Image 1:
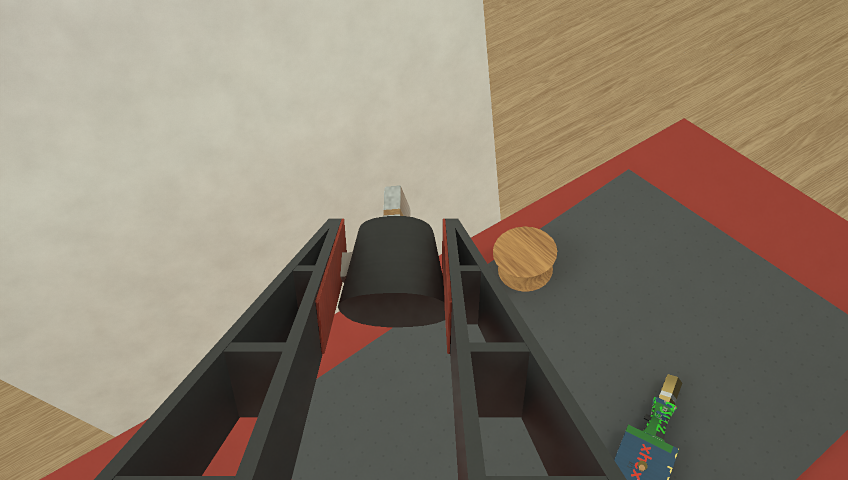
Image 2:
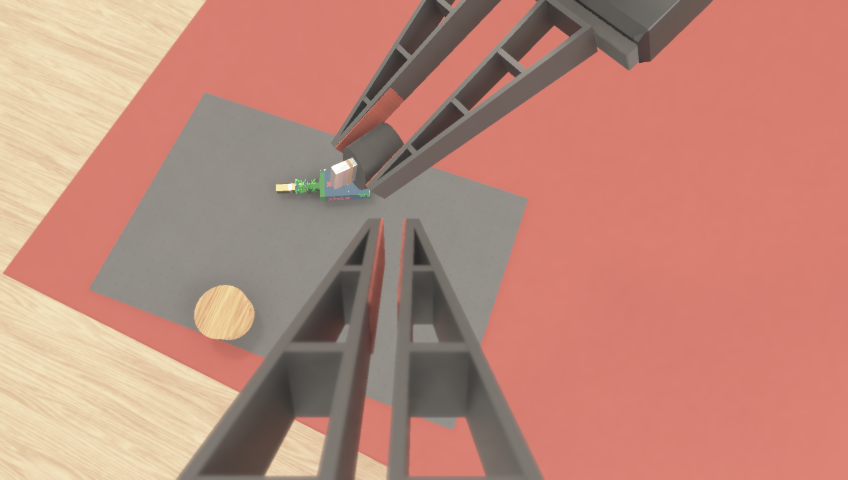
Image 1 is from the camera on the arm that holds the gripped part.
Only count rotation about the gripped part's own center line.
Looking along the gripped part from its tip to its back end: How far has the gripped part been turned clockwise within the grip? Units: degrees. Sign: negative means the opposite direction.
10

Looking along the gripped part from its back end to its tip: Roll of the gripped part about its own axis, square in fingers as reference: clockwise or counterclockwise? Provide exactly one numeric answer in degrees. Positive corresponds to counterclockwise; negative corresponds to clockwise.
10
